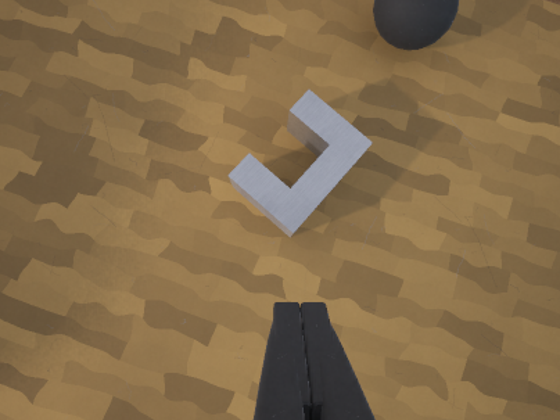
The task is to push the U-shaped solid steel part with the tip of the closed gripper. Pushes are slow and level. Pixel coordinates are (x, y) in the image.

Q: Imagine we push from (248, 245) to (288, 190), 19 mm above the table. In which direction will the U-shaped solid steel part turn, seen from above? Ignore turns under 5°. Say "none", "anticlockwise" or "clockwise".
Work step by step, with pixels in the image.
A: In the image, it goes mostly up.
The center of mass is at (304, 170).
The push's line passes through the center of mass.
Pushing up, through the center of mass, slides it with almost no turn.
Answer: none
